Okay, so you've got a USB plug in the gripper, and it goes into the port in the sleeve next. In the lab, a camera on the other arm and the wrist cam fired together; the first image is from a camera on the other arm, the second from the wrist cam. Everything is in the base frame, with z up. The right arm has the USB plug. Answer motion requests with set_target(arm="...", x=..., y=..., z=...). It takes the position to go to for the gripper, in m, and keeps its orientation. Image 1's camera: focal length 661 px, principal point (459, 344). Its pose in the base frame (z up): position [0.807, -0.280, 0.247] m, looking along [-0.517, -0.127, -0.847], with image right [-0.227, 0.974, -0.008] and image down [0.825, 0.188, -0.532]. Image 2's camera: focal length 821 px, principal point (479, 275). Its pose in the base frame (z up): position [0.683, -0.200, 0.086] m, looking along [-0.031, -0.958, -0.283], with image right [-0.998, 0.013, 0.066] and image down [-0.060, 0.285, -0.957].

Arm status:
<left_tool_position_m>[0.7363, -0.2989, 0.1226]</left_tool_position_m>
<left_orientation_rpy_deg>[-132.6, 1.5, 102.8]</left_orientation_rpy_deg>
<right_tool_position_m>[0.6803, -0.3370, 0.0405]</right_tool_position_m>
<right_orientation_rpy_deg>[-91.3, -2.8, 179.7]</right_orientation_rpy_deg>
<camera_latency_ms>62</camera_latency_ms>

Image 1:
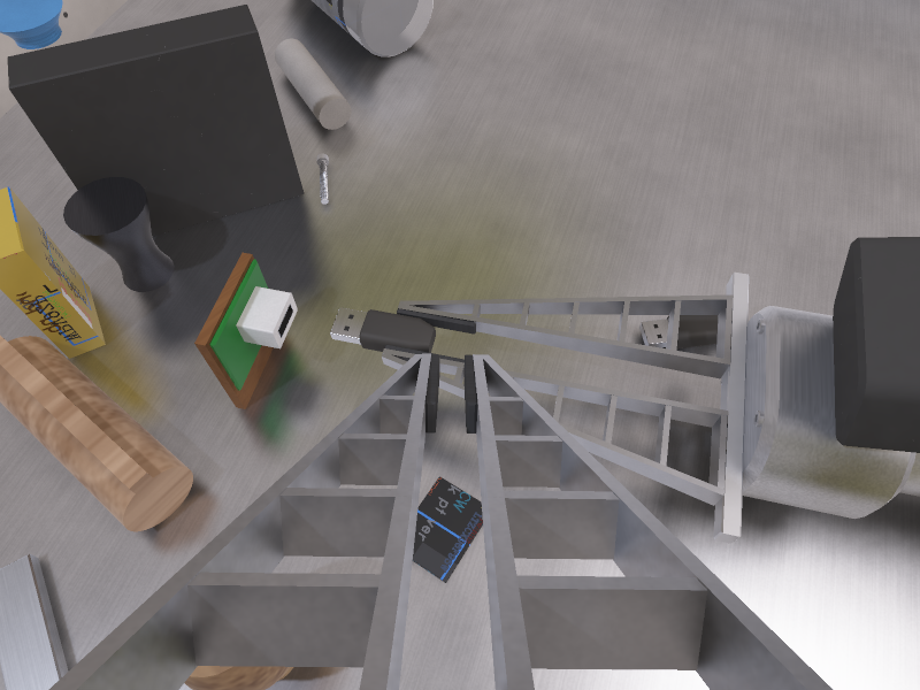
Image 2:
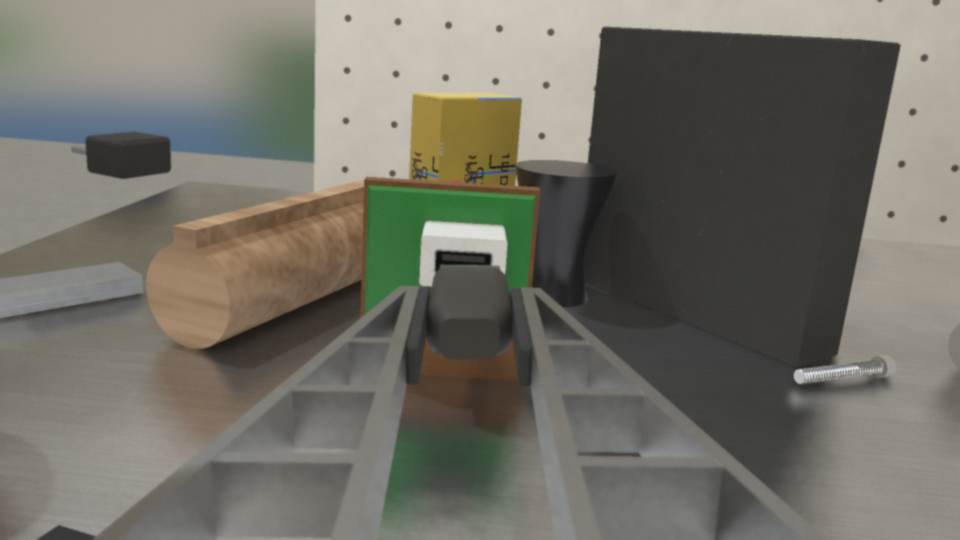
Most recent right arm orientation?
[-91.3, -2.8, 179.7]

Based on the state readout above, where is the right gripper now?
[0.6803, -0.3370, 0.0405]

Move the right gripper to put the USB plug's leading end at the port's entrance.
set_target(arm="right", x=0.6817, y=-0.3576, z=0.0372)
